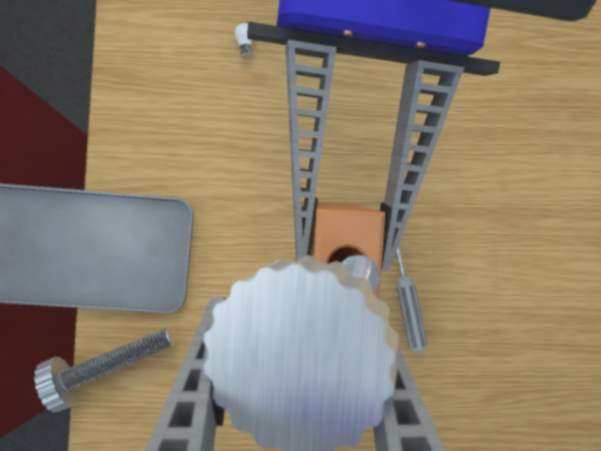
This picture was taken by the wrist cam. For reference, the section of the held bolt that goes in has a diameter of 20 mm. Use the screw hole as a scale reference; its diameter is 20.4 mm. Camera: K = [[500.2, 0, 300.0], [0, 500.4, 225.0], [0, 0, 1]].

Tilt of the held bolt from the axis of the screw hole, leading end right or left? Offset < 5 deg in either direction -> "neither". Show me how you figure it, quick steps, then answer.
Leading end at (359, 275)
50 mm back along its center line: (341, 298)
If it were straight, that would be at (388, 301)
The difference has a component of 44.9 px left
At about 2.63 px/mm, that's 44.9 / 2.63 = 17.1 mm
Its rear end leans asin(17.1 / 50) = 20° that way, so its leading end points right
Answer: Right
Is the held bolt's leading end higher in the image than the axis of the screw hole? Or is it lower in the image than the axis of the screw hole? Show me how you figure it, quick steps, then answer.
Leading end at (359, 275), screw hole at (347, 267)
Gap along the axis ≈ 14.5 mm
Pushed straight in, it lands at (352, 269)
Its miss has a component of 2.4 px down in the image
Scale that way ≈ 1.98 px/mm
Offset = 2.4 / 1.98 = 1.2 mm
Answer: Lower
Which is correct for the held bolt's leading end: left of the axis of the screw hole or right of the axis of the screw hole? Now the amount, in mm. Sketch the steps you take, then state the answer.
Leading end at (359, 275), screw hole at (347, 267)
Gap along the axis ≈ 14.5 mm
Pushed straight in, it lands at (352, 269)
Its miss has a component of 5.1 px right
Scale that way ≈ 1.97 px/mm
Offset = 5.1 / 1.97 = 2.6 mm
Answer: Right, 2.6 mm
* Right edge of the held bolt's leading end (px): (378, 276)
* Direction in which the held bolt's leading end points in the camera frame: [0.24, -0.08, 0.97]
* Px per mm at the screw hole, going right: 2.0
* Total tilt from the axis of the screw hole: 20 deg
